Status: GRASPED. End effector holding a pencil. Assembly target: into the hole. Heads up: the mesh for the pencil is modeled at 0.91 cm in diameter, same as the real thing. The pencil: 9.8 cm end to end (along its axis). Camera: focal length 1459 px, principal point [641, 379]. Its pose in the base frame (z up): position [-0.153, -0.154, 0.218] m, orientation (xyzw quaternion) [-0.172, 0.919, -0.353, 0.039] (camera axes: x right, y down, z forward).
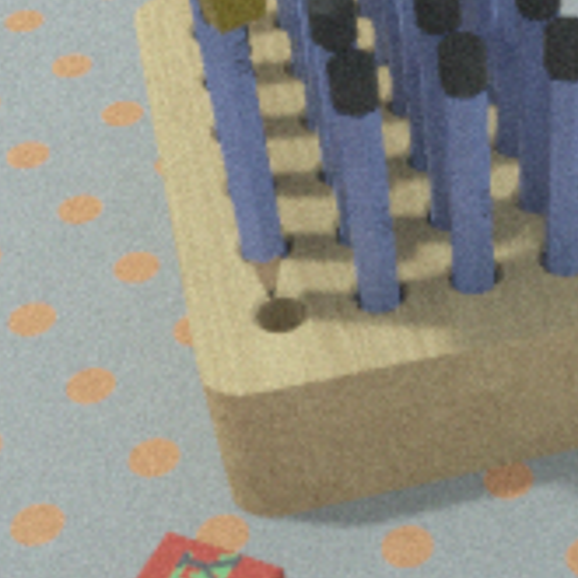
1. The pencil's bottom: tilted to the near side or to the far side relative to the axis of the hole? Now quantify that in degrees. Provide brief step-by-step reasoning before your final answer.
If it were straight, the pencil would be seen about 46° from end-on
It's seen about 46° from end-on
Its top leans 46 - 46 = 0°
Answer: 0 deg

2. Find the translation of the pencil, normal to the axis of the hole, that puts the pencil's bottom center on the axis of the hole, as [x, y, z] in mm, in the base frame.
[-2.6, 1.5, 0.0]

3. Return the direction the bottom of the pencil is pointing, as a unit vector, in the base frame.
[0.00, 0.00, -1.00]

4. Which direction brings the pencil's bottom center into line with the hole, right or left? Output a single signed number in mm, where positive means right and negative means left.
1.1

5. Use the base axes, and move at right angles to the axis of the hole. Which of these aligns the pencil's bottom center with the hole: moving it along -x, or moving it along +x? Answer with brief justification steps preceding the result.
Move right ≈ 1.1 mm, along [-0.80, -0.60, 0.00]
Move to the far side ≈ -2.7 mm, along [0.60, -0.80, 0.00]
x: 1.1 × -0.8 + -2.7 × 0.6 = -2.5 mm
Answer: -x

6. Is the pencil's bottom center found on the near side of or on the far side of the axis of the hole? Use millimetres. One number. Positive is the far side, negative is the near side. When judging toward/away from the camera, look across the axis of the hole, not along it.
2.7

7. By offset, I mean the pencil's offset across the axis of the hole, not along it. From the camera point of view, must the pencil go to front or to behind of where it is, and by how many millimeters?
To front, 2.7 mm
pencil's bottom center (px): [272, 297]
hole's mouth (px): [281, 311]
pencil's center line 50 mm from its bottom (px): [233, 100]
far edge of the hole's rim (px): [277, 294]
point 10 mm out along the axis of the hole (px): [274, 276]
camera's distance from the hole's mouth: 30.8 cm
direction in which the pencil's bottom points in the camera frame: [-0.05, 0.66, 0.75]
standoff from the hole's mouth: 1.7 mm
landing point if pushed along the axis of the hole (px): [273, 303]
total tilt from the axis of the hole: 0 deg
